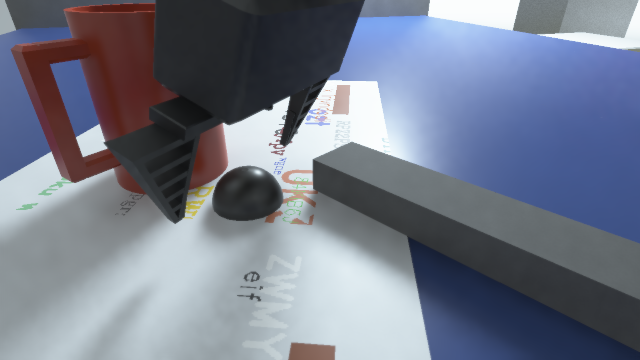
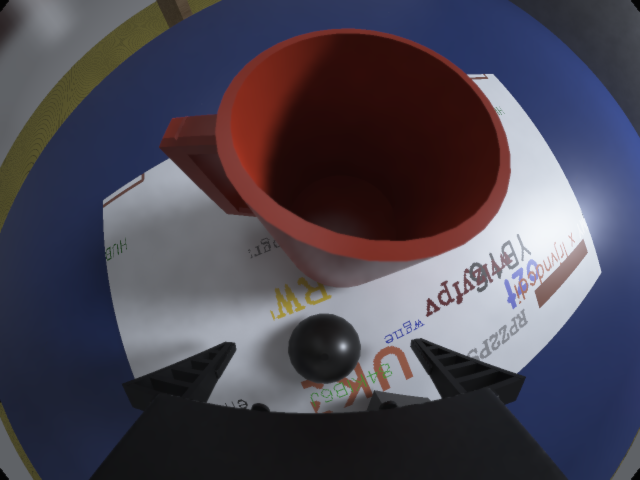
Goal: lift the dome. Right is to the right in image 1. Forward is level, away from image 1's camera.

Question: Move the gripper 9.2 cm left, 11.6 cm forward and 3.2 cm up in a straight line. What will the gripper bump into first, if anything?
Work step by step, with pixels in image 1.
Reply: Path of the gripper's tip: [240, 174] to [149, 69]
Height above the table: 1.7 cm to 4.9 cm
After 3.9 cm, the body of the gripper hits the mug at [192, 26].
Answer: The mug
